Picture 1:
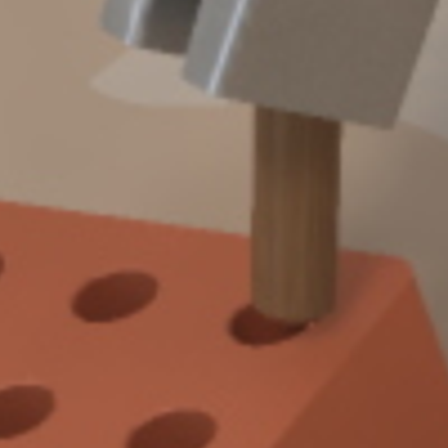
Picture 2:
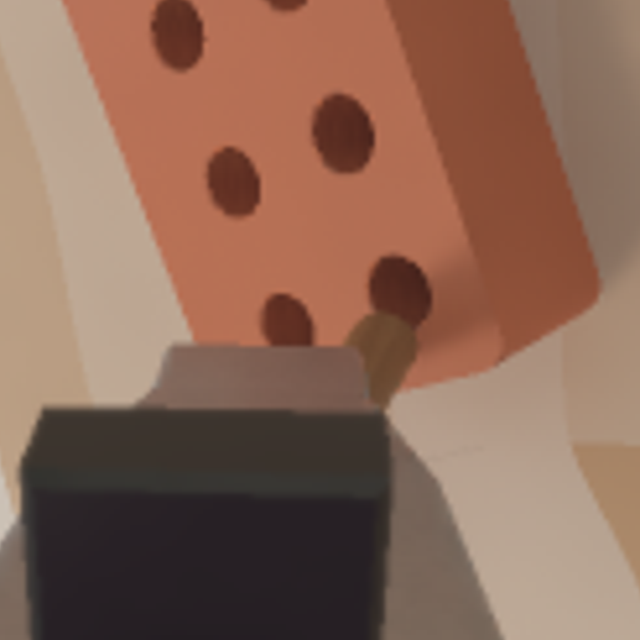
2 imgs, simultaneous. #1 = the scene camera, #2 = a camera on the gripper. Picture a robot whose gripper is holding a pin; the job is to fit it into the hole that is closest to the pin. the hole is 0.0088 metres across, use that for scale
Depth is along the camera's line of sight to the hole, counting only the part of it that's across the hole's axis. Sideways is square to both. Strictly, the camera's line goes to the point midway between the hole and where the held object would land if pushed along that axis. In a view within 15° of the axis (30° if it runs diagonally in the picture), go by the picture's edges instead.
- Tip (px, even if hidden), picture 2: [386, 340]
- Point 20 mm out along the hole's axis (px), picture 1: [205, 154]
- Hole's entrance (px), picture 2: [398, 293]
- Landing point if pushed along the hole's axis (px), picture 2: [400, 333]
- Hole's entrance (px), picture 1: [272, 317]

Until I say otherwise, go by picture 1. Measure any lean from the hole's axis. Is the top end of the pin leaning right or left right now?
Right

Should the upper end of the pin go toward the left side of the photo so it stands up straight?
Yes
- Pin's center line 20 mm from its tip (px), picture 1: [297, 128]
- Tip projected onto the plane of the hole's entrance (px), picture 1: [301, 332]
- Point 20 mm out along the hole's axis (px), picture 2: [287, 349]
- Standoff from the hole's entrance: 2.7 mm
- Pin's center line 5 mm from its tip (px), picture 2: [374, 360]
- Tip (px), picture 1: [293, 311]

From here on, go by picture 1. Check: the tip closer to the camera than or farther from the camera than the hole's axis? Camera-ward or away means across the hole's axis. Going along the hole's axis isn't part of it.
Closer

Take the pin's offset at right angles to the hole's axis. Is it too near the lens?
Yes

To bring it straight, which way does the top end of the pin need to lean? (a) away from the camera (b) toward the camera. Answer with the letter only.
b

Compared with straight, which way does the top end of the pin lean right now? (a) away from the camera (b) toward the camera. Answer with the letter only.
a

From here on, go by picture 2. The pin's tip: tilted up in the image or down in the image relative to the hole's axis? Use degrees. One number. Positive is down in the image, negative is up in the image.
-14

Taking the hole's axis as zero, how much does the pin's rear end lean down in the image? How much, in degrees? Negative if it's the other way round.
14
